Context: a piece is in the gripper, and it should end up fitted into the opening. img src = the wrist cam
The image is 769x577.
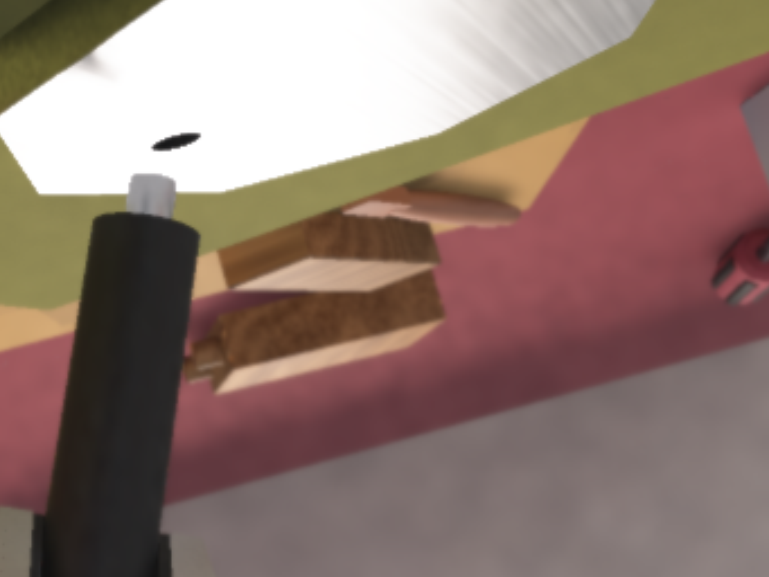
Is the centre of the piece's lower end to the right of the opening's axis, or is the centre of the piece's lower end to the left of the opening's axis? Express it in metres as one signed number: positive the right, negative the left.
-0.004

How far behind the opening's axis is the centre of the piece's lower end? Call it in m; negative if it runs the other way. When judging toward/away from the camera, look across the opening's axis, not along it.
-0.013

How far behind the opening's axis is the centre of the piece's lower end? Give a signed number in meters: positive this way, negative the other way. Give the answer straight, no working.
-0.013

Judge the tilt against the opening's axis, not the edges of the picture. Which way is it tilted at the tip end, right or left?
right

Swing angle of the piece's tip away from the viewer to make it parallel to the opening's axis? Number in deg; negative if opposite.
-5

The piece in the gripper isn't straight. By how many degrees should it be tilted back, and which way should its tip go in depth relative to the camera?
5°, tip toward the camera

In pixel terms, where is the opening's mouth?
(176, 141)

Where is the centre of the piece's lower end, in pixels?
(153, 179)

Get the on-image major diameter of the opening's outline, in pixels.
48

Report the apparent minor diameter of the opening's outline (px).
13

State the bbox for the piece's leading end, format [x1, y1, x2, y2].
[130, 171, 177, 187]

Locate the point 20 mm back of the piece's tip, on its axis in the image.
(128, 349)

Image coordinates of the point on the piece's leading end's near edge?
(152, 171)

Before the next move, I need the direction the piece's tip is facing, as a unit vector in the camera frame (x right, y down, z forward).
[0.13, -0.94, 0.32]

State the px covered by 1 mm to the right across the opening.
8.0

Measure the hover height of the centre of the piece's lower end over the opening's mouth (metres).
0.007

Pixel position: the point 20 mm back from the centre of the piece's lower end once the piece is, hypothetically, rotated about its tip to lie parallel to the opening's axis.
(197, 346)

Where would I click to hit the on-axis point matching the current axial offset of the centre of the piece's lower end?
(191, 197)

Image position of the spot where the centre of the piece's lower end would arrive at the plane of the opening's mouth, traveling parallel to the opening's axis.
(138, 120)
